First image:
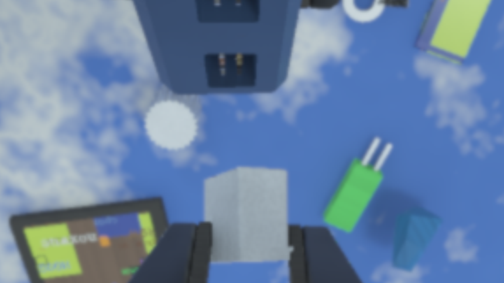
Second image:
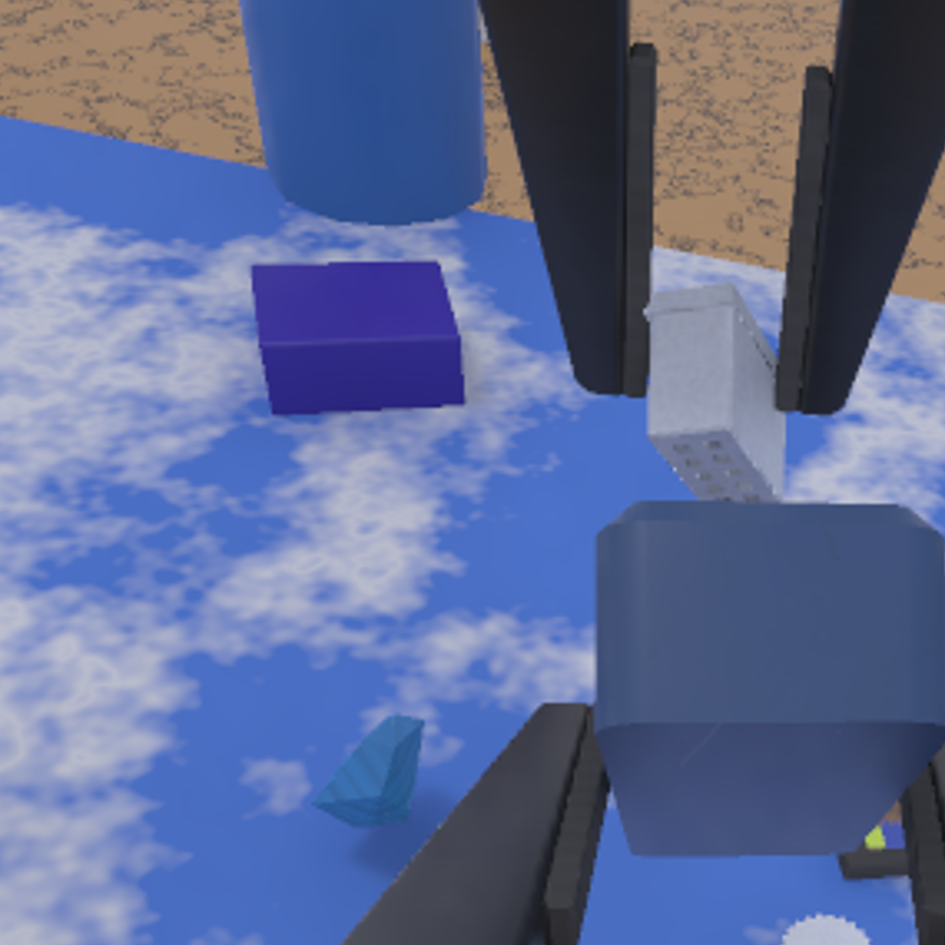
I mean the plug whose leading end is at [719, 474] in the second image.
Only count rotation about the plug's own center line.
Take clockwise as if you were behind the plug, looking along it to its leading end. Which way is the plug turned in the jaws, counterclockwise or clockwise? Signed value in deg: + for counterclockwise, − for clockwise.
-22

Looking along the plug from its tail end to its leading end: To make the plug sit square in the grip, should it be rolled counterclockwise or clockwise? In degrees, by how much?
Counterclockwise, 22 degrees

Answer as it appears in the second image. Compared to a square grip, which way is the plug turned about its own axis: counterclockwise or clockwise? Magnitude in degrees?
Counterclockwise, 22 degrees
